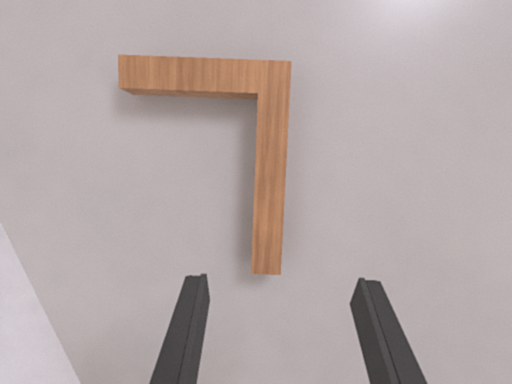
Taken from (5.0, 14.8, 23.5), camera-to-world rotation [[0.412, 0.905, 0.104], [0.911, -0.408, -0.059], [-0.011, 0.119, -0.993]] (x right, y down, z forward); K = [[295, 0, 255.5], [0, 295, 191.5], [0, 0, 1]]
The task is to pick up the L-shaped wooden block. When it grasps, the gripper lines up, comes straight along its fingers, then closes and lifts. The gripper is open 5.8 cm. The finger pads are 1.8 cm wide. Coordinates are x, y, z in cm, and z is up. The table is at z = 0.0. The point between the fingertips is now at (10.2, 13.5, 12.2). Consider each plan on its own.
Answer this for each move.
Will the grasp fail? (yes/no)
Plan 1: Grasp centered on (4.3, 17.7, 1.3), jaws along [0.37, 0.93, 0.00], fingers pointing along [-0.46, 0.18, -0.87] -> no
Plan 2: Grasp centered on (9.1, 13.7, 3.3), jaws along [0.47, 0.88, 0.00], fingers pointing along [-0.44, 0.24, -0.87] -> yes
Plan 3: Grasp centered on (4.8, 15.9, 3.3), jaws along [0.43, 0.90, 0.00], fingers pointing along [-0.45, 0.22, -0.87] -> yes
